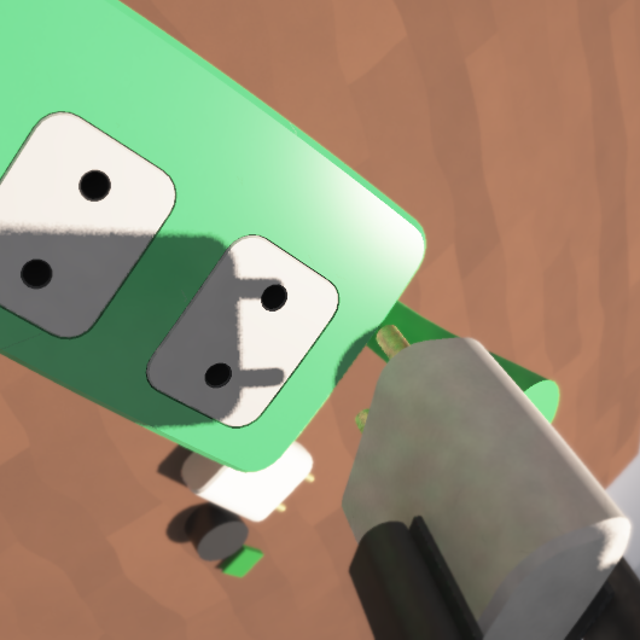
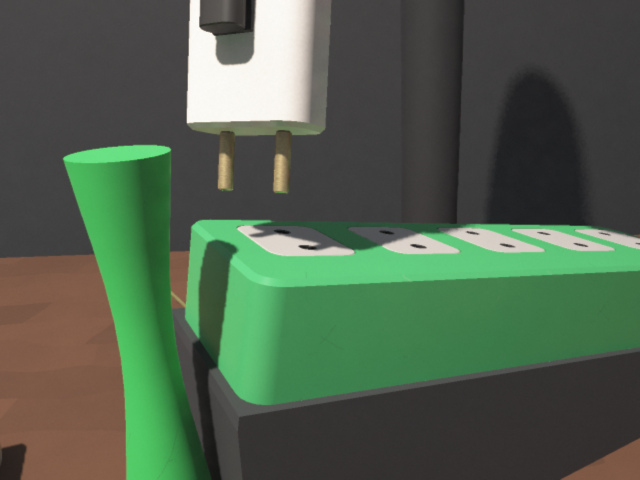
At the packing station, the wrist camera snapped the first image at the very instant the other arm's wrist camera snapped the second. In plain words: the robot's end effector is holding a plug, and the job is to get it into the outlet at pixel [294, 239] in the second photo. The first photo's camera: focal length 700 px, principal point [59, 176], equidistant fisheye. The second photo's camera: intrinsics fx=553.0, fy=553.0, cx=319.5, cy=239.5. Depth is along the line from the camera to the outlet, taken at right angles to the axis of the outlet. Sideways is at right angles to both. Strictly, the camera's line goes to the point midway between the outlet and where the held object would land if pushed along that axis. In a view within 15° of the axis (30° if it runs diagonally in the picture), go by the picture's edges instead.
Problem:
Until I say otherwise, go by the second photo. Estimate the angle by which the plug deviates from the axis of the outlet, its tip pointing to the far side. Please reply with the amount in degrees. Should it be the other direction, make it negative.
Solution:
-9
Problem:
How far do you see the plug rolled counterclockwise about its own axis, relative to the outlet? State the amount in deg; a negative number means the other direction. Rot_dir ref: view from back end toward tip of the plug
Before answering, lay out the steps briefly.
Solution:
Across its tip, its midline runs from [219, 190] to [287, 193]
Matched to the outlet, that would run from [238, 191] to [268, 192]
So it's rolled about 33° counterclockwise
Answer: 33
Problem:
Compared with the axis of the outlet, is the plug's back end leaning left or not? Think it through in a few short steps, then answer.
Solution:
Tip at [252, 191]
50 mm back along its center line: [259, 8]
If it were straight, that would be at [271, 2]
The difference has a component of 12.5 px left
At about 3.77 px/mm, that's 12.5 / 3.77 = 3.3 mm
Its back end leans asin(3.3 / 50) = 4° that way, so its tip points right
Answer: Yes
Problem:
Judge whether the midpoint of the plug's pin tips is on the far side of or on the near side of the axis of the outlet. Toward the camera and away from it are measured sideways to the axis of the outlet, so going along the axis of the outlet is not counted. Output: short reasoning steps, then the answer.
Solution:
The second photo: tip at [252, 191], outlet at [294, 239]
The first photo: tip at [375, 376], outlet at [246, 337]
Let g be the gap along the axis, d the offset away from the second photo's camera, and s the offset to the right in the second photo
s ≈ -13.9 mm
In the second photo it looks 11.9 mm out along the axis: 0.97 g + 0.23 d + 0.01 s = 11.9
In the first photo it looks 13.9 mm across the axis (right is positive): -0.99 d + 0.14 s = 13.9
Solving: g = 16.2 mm, d = -16.0 mm
Answer: Near side
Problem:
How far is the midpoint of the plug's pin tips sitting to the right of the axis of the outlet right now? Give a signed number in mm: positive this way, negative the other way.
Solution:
-13.9
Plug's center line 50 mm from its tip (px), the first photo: [495, 575]
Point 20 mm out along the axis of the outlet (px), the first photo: [285, 384]
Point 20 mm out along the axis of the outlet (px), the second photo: [301, 176]
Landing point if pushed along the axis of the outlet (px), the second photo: [247, 247]
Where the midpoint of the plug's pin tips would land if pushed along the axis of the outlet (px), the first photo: [337, 342]
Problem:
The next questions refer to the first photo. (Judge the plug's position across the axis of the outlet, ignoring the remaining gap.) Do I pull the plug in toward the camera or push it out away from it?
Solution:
Pull it in toward the camera, 17.0 mm.
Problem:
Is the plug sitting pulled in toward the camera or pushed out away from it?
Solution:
Pushed out away from the camera, 17.0 mm.
